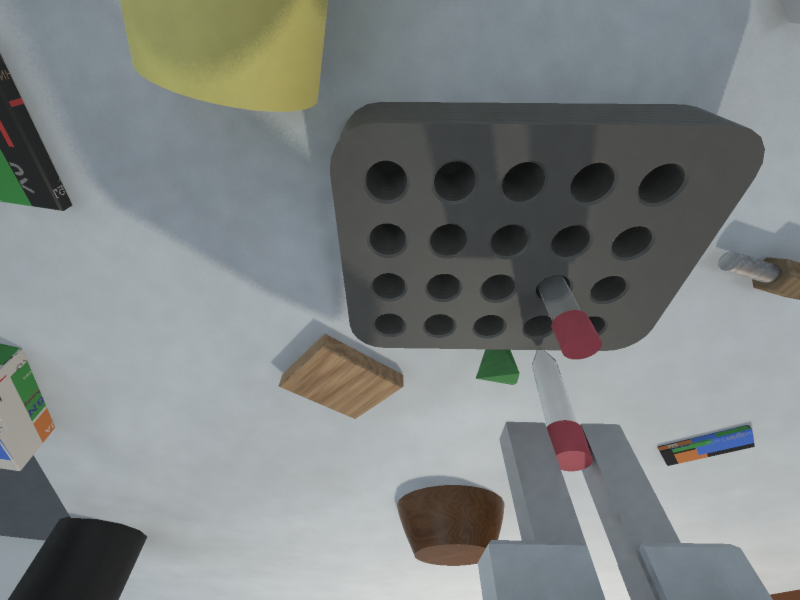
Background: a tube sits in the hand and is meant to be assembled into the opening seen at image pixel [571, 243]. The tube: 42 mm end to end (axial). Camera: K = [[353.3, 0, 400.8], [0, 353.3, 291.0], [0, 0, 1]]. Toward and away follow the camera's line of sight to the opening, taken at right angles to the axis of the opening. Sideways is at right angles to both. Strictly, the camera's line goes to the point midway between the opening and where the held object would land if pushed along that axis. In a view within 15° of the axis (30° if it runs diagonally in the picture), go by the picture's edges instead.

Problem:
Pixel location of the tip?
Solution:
[539, 349]

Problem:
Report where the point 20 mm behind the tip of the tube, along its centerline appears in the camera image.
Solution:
[552, 394]

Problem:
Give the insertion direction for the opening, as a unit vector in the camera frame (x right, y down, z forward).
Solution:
[0.01, -0.65, 0.76]

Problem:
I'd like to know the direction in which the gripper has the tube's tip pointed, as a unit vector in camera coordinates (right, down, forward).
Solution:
[0.11, -0.58, 0.81]

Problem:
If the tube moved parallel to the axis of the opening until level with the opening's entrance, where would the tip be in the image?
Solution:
[539, 346]

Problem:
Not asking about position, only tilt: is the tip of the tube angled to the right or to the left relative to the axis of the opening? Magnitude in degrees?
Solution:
right, 2°

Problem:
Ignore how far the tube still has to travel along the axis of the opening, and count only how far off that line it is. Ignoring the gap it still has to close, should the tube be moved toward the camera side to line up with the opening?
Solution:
Yes

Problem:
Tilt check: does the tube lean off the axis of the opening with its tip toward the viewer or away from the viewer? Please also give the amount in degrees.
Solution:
away, 7°
